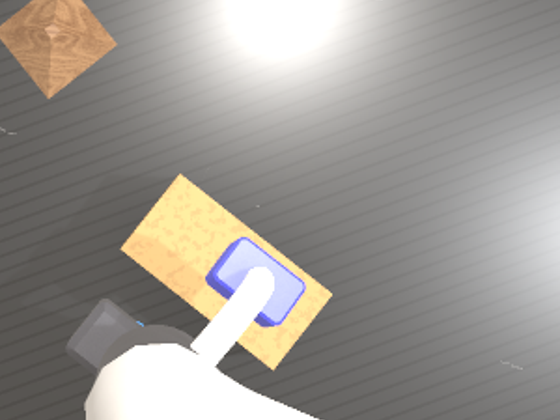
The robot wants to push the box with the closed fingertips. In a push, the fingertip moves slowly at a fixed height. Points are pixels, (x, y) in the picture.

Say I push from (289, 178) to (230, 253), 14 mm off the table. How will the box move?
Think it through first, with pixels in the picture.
In the picture, it goes mostly down.
The center of mass is at (221, 268).
The push's line passes through the center of mass.
Pushing down, through the center of mass, slides it with almost no turn.
Answer: It slides along with almost no turn.
